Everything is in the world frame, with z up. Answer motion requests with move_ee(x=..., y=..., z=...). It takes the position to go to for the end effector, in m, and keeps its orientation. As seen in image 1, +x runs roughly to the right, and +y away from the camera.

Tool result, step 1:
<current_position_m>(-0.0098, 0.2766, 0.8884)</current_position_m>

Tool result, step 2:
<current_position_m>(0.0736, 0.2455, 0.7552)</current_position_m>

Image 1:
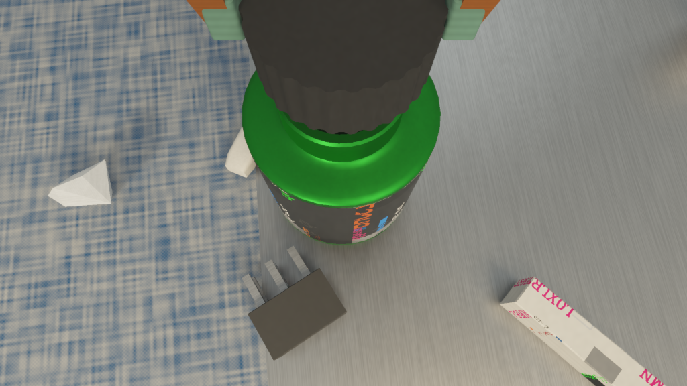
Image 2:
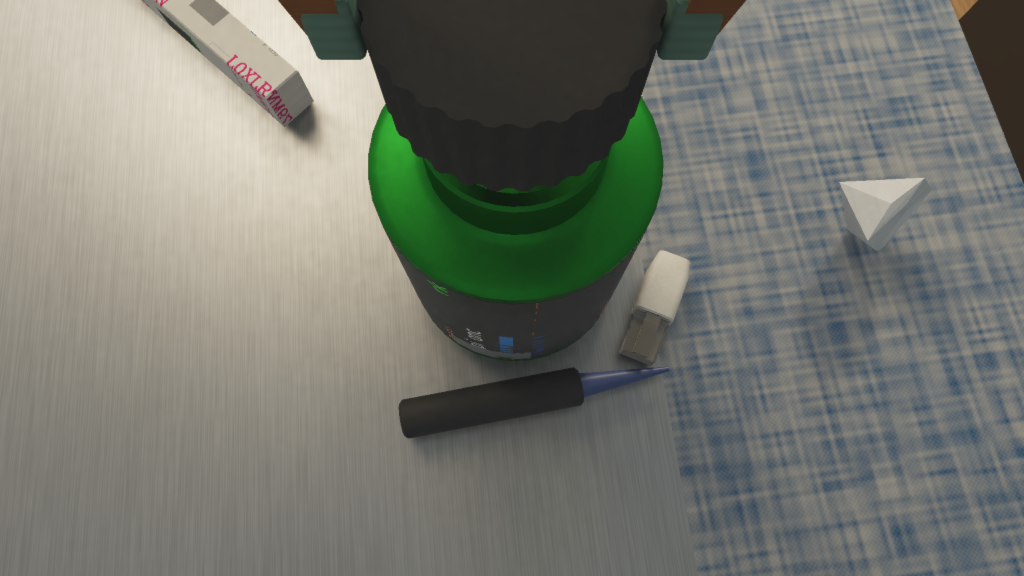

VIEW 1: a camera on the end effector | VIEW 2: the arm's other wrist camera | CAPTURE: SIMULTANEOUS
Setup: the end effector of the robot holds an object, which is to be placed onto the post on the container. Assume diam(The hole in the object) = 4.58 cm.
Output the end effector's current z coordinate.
0.7552
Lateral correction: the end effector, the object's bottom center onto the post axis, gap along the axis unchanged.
move_ee(x=0.0728, y=0.2455, z=0.7552)
